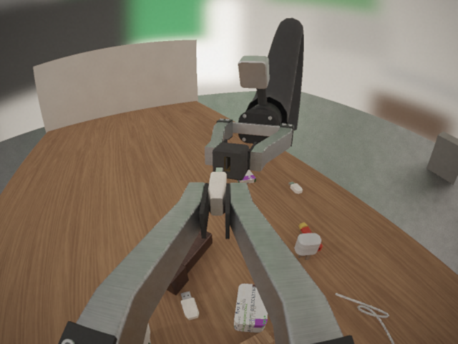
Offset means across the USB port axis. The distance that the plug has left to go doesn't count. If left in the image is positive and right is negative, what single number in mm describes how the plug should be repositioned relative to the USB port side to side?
+2.2 mm

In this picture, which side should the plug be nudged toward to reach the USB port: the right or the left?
It should be nudged toward the left.

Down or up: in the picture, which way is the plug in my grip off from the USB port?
up

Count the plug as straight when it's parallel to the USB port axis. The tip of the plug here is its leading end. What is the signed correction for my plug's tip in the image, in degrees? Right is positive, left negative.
17°

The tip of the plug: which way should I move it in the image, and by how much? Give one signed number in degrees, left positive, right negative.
-17°
